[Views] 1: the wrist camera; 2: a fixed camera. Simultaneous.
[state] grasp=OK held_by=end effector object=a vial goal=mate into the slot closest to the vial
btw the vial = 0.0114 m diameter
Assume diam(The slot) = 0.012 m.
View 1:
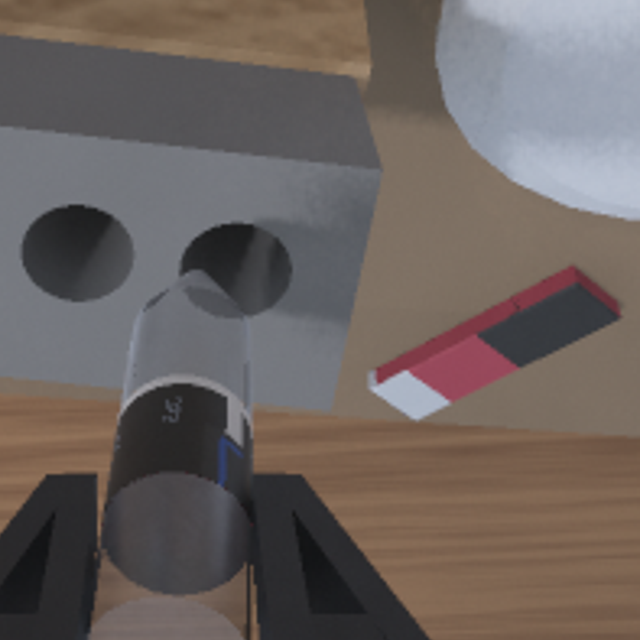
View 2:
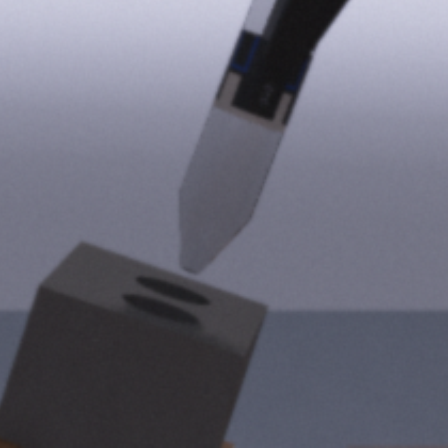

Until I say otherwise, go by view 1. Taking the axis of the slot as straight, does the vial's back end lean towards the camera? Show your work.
If it were straight, the vial would be seen about 34° from end-on
It's seen about 31° from end-on
Its back end leans 34 - 31 = 3° towards the camera, so its tip points away from the camera
So: Yes
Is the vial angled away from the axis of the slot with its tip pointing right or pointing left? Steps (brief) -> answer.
Tip at [196, 282]
30 mm back along its center line: [180, 480]
If it were straight, that would be at [202, 497]
The difference has a component of 20.8 px left
At about 12.53 px/mm, that's 20.8 / 12.53 = 1.7 mm
Its back end leans asin(1.7 / 30) = 3° that way, so its tip points right
So: Right
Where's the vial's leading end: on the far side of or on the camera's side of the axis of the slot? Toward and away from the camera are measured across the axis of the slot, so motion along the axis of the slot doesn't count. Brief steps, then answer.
View 1: tip at [196, 282], slot at [235, 271]
View 2: tip at [189, 271], slot at [160, 308]
Let g be the gap along the axis, d the offset away from view 1's camera, and s the offset to the right in view 1
s ≈ -4.1 mm
In view 1 it looks 0.8 mm out along the axis: 0.56 g + 0.83 d + 0.02 s = 0.8
In view 2 it looks 6.6 mm out along the axis: 0.98 g - 0.02 d - 0.19 s = 6.6
Solving: g = 5.9 mm, d = -2.9 mm
So: Camera's side
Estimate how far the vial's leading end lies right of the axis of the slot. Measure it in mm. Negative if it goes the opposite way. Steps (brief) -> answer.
Tip at [196, 282], slot at [235, 271]
Gap along the axis ≈ 5.9 mm
Pushed straight in, it lands at [195, 250]
Its miss has a component of 38.7 px left
Scale that way ≈ 9.43 px/mm
Offset = 38.7 / 9.43 = 4.1 mm
So: -4.1
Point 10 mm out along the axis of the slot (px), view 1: [240, 328]
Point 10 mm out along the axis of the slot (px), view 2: [181, 244]
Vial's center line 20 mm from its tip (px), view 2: [238, 144]
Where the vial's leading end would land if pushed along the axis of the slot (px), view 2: [177, 308]
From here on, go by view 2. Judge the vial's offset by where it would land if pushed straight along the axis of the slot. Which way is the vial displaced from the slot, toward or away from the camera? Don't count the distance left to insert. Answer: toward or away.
away
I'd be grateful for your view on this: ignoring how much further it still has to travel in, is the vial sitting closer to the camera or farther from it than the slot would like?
farther
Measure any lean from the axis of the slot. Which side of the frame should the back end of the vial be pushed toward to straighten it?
Left
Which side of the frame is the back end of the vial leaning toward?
Right
